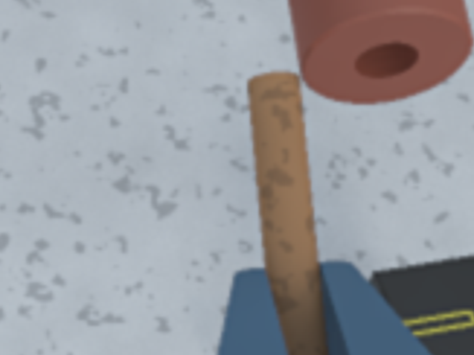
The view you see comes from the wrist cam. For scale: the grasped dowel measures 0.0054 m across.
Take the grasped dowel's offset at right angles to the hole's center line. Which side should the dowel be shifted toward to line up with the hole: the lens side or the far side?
the far side
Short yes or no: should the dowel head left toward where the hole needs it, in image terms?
No
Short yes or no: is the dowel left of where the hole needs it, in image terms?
Yes
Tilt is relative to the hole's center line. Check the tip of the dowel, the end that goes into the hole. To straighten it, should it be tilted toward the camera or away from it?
Away from it
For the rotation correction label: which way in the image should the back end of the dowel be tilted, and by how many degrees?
Right, 3.8°
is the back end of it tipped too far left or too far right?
left
